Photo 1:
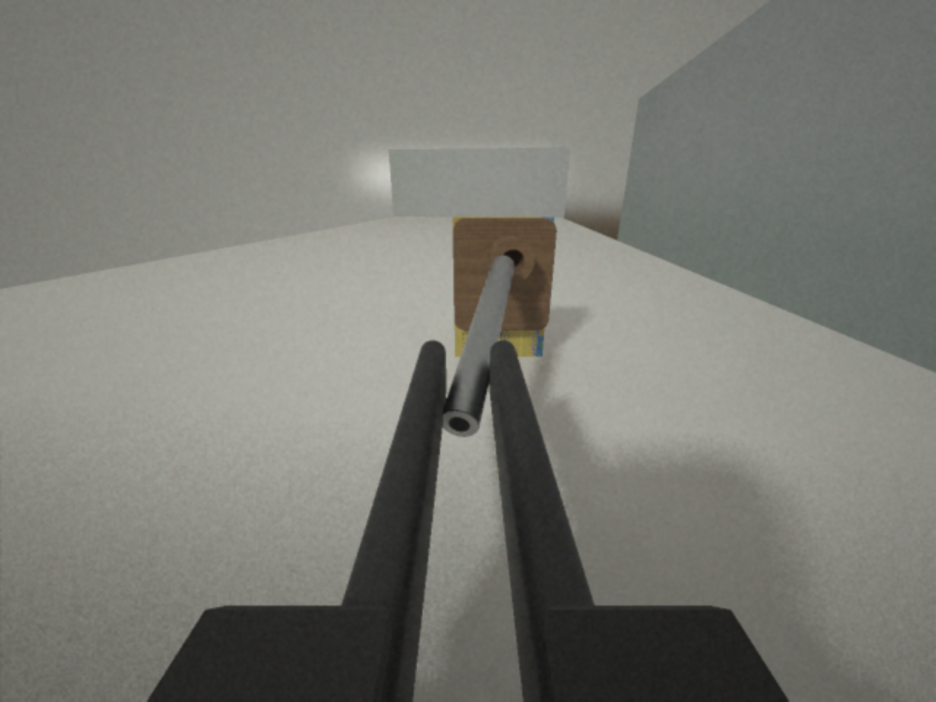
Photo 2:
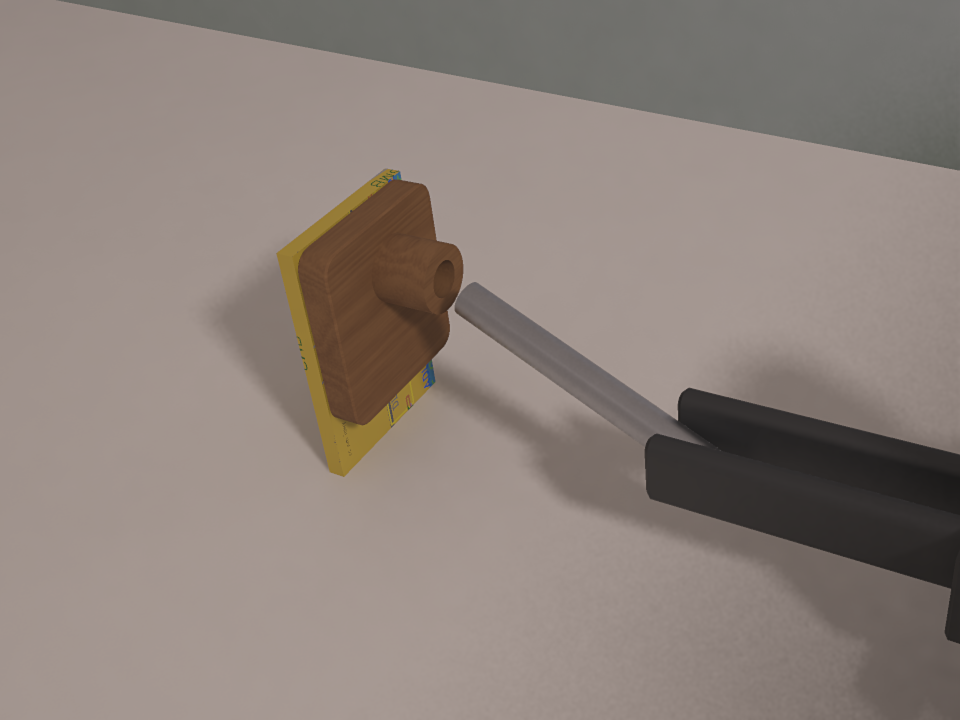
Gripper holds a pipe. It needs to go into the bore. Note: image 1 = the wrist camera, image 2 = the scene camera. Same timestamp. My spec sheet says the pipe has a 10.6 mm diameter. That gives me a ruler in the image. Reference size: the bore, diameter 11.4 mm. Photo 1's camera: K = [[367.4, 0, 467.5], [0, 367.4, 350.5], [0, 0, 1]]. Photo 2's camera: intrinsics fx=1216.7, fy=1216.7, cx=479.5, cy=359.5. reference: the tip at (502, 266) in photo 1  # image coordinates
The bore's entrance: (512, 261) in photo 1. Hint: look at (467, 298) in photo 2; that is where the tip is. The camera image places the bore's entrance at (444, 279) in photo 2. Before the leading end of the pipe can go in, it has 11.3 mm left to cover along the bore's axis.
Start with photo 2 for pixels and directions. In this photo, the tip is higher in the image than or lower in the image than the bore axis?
lower
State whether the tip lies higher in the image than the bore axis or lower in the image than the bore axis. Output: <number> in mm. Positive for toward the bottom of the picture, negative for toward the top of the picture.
3.9
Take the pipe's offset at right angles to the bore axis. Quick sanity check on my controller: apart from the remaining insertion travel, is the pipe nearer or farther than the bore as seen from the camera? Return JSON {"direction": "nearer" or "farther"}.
{"direction": "nearer"}
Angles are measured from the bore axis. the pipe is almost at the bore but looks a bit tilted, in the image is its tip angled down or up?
its tip is angled up.
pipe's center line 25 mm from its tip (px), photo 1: (495, 294)
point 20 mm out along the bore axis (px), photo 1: (517, 268)
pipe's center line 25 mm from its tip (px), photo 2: (533, 344)
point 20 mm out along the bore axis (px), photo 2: (503, 292)
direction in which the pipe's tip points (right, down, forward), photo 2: [-0.73, -0.53, 0.42]
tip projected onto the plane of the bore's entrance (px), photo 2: (433, 290)
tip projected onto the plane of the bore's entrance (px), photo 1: (500, 262)
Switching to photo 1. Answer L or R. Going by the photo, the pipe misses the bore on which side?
L
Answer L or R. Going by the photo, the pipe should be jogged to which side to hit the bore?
R
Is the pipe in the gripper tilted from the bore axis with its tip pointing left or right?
right
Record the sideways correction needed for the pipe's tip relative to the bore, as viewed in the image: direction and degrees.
Left, 11°
